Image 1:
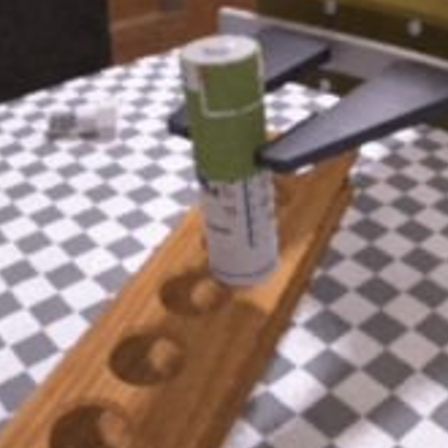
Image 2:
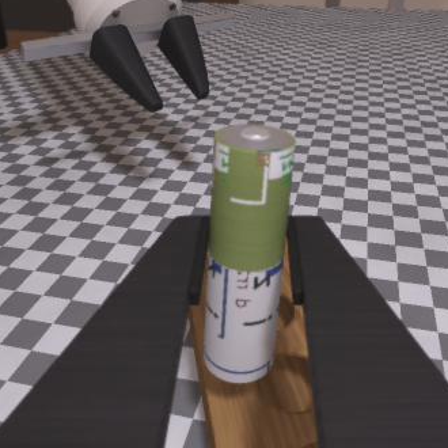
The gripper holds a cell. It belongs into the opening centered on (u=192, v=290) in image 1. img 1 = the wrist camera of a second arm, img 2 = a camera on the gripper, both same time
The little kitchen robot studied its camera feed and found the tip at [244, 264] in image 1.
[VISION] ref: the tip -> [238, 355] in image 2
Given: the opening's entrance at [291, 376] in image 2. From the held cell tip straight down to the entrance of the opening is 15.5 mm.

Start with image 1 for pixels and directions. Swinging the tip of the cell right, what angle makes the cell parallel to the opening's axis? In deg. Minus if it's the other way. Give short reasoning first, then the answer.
Tip at [244, 264]
50 mm back along its center line: [227, 118]
If it were straight, that would be at [245, 116]
The difference has a component of 18.8 px left
At about 3.75 px/mm, that's 18.8 / 3.75 = 5.0 mm
Its upper end leans asin(5.0 / 50) = 6° that way, so its tip points right
=> -6
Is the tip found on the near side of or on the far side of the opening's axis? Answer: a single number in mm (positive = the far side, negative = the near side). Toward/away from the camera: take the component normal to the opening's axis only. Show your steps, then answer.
Image 1: tip at [244, 264], opening at [192, 290]
Image 2: tip at [238, 355], opening at [291, 376]
Let g be the gap along the axis, d the offset away from image 1's camera, and s the offset to the right in image 1
s ≈ 16.7 mm
In image 1 it looks 7.3 mm out along the axis: 0.76 g + 0.65 d - 0.03 s = 7.3
In image 2 it looks 4.5 mm out along the axis: 0.66 g - 0.54 d - 0.53 s = 4.5
Solving: g = 15.4 mm, d = -6.0 mm
=> -6.0
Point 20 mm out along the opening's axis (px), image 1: [189, 241]
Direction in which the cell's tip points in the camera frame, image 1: [0.12, 0.81, 0.58]
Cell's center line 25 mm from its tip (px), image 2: [243, 285]
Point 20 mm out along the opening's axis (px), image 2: [293, 329]
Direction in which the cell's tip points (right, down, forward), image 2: [-0.07, 0.95, 0.31]
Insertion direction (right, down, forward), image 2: [0.00, 0.93, 0.37]
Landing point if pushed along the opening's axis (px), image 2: [239, 393]
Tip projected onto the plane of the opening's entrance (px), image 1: [243, 301]
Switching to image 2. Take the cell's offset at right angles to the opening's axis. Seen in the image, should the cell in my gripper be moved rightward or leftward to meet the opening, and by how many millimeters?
Rightward, 16.6 mm
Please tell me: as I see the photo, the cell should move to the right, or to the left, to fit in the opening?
To the right
